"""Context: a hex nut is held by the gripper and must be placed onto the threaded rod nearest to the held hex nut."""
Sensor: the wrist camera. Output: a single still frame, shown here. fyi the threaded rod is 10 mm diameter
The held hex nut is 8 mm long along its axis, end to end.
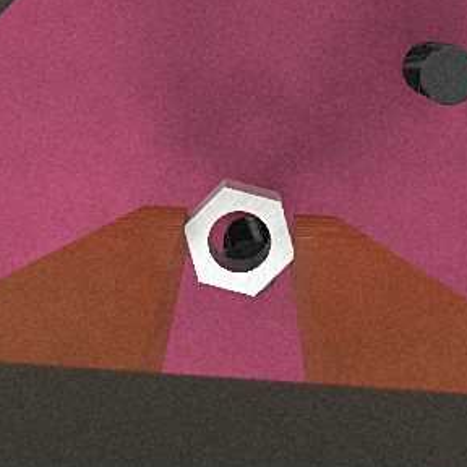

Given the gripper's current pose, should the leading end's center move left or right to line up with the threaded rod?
right
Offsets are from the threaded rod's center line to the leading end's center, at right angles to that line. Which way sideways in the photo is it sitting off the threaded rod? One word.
left
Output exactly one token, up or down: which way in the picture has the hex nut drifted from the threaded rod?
up
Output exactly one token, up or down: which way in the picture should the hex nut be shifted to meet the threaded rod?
down
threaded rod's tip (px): [249, 268]
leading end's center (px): [239, 230]
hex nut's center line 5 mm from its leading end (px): [239, 236]
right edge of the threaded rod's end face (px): [278, 269]
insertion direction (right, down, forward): [0.05, -0.16, 0.99]
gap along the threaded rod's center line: 0.01 cm
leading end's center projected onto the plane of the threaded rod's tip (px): [239, 229]
